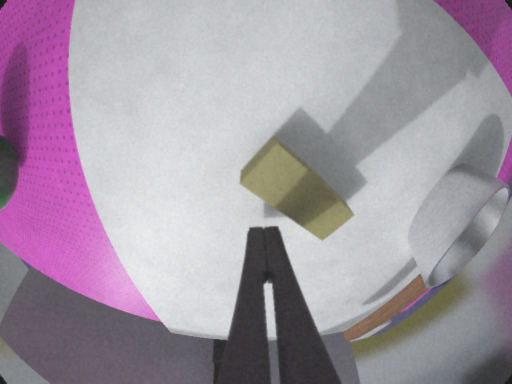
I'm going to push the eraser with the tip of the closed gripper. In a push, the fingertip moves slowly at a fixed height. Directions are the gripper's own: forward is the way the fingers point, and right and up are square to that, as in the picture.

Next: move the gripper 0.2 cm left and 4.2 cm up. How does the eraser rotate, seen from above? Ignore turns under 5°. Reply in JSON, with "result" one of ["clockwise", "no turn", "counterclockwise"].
{"result": "clockwise"}

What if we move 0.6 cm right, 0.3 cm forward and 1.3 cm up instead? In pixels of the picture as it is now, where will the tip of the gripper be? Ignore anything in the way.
(274, 212)

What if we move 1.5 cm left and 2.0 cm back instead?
(235, 262)

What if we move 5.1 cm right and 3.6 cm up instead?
(362, 175)

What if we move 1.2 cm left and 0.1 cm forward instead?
(242, 233)

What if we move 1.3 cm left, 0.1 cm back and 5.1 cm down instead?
(244, 282)
